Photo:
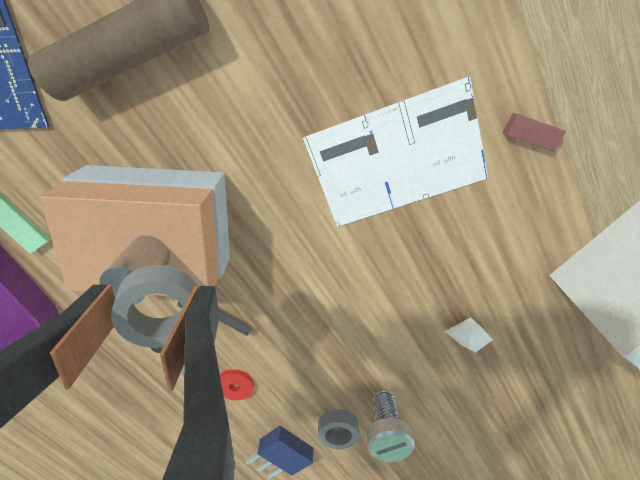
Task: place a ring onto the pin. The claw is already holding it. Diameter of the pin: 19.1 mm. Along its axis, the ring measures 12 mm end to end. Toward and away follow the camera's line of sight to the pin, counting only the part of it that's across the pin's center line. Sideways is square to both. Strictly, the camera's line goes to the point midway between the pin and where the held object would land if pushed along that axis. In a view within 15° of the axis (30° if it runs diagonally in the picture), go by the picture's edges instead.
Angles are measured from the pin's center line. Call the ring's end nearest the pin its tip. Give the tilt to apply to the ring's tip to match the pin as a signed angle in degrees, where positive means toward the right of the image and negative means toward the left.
+12°
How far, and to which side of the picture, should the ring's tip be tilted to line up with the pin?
12° to the right
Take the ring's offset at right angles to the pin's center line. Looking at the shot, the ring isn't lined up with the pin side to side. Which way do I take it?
Left
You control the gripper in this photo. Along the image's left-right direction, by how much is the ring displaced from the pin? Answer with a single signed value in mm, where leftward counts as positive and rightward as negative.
-14.2 mm
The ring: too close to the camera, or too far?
Too close
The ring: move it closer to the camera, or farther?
Farther
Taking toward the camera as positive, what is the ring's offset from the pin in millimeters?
11.3 mm
